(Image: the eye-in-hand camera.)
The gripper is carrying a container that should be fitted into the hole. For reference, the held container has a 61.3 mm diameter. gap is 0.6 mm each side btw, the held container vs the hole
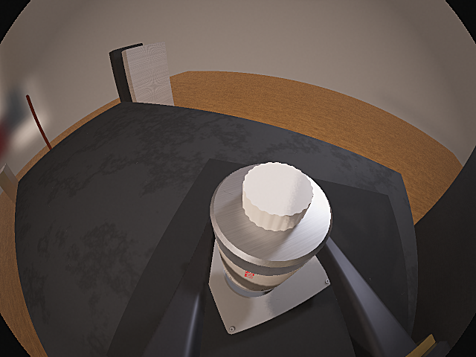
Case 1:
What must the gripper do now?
It's lined up and straight, so guide it straight in.
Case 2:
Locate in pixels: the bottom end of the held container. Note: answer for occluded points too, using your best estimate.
(257,260)
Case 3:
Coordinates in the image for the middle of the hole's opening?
(253,269)
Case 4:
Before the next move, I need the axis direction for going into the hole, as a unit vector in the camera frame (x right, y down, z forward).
[0.00, 0.71, 0.71]
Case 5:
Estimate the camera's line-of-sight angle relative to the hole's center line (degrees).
15 deg
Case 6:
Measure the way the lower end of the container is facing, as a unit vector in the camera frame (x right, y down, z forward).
[0.00, 0.71, 0.71]
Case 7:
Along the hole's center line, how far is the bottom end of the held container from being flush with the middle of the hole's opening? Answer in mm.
Hard to tell from this far: roughly 24 to 44 mm. A closer look would settle it.
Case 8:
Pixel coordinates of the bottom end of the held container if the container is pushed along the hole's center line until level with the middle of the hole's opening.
(253,270)
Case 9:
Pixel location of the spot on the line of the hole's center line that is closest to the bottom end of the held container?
(256,259)
